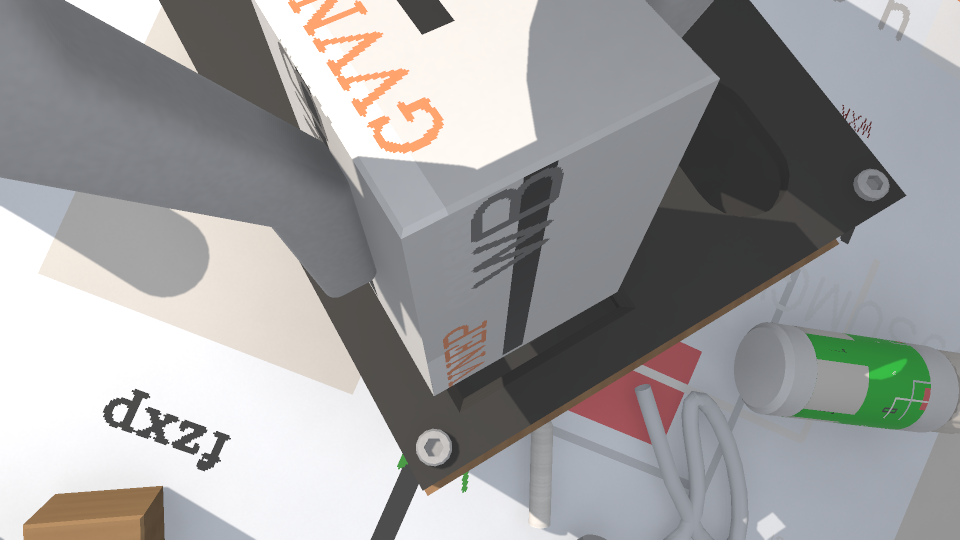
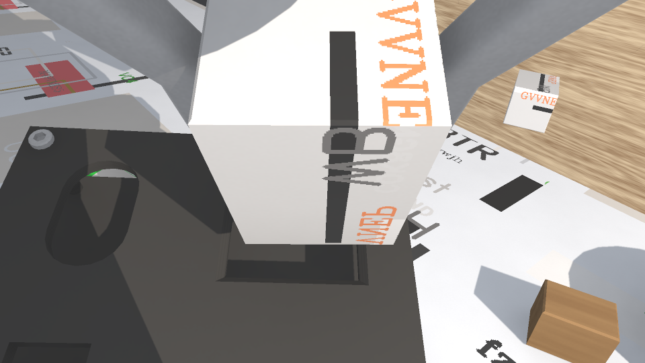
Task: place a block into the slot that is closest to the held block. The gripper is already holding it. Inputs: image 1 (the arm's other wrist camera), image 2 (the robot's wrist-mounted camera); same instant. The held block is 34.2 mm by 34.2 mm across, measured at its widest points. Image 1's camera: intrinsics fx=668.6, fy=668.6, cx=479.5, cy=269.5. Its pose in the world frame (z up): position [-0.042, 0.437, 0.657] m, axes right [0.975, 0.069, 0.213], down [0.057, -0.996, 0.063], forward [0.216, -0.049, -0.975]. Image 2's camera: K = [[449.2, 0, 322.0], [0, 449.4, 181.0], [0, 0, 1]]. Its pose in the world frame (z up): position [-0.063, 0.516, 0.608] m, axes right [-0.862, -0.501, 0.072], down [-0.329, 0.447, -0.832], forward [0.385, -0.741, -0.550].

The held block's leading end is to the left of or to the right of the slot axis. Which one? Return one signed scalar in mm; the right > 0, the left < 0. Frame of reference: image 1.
-4.3
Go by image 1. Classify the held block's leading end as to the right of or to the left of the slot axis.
Left
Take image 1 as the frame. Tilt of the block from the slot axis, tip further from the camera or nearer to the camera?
Nearer
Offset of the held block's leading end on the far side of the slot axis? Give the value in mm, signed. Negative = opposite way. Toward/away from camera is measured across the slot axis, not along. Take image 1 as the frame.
-3.6
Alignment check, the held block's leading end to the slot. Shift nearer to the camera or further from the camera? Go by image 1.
Further
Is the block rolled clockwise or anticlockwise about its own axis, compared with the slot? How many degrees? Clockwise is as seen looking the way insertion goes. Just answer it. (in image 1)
0°
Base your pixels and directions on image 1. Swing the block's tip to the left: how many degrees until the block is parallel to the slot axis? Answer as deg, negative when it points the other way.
2
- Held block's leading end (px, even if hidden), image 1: (474, 259)
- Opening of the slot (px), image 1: (496, 272)
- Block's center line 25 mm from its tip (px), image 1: (474, 177)
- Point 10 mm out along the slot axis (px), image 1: (499, 257)
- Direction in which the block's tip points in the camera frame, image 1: [-0.01, 0.43, 0.90]
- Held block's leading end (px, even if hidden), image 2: (319, 178)
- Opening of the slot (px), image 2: (294, 216)
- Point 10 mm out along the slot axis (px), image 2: (296, 197)
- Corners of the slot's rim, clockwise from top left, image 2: (237, 163), (354, 168), (360, 277), (223, 274)
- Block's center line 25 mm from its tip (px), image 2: (320, 123)
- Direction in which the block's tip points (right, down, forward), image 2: [-0.01, 0.43, 0.90]
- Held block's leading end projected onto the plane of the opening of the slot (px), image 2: (314, 216)
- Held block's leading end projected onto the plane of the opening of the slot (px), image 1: (472, 287)
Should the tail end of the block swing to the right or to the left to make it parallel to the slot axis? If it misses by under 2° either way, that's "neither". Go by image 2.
Right
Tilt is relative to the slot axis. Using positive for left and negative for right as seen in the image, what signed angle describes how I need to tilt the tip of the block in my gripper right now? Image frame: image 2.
4°
